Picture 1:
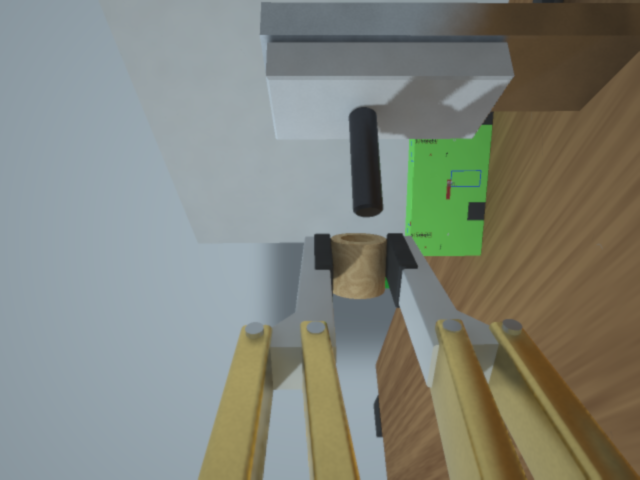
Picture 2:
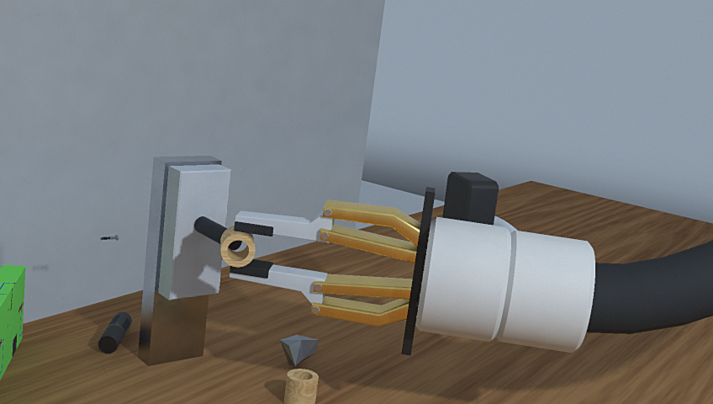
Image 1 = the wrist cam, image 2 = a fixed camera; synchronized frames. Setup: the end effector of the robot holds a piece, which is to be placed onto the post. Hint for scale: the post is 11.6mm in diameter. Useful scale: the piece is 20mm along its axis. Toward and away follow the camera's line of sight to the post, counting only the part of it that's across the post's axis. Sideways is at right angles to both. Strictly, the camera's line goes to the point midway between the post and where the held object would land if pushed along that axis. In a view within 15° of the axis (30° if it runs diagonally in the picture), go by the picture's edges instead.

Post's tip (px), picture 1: (368, 212)
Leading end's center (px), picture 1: (358, 238)
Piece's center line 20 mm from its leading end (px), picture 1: (357, 288)
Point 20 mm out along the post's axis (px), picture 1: (371, 263)
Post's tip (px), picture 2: (235, 242)
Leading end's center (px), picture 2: (237, 241)
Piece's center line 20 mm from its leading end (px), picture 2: (238, 250)
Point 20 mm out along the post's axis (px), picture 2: (252, 251)
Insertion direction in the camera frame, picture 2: [-0.64, -0.26, 0.73]
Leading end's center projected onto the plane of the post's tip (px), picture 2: (230, 237)
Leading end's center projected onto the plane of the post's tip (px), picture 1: (357, 217)
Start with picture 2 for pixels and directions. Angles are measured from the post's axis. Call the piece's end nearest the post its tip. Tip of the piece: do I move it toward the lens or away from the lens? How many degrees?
Toward the lens, 29°
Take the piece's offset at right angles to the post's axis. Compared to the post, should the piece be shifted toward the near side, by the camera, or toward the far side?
Toward the far side, 6 mm.
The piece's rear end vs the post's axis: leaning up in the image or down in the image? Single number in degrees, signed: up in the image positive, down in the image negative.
-14
